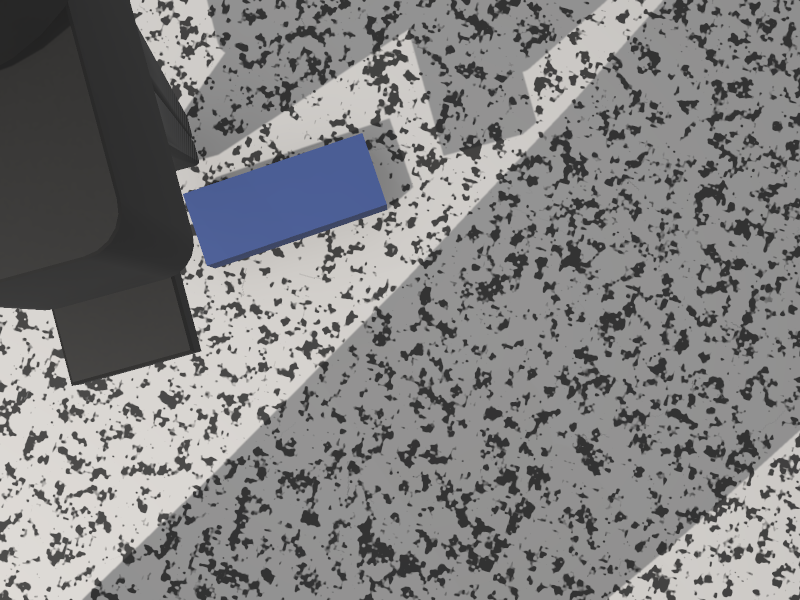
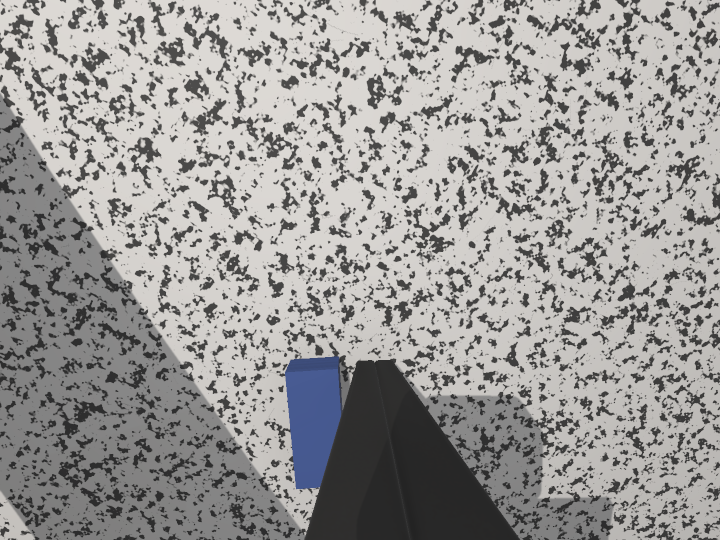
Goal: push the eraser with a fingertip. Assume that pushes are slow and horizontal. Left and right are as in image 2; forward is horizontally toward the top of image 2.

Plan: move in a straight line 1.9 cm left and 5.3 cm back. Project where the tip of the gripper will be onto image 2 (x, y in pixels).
[329, 487]

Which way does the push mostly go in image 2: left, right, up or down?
down

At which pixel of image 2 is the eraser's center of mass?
[317, 421]

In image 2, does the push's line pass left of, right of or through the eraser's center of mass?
Right of it

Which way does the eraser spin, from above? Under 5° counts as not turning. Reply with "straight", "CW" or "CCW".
CW
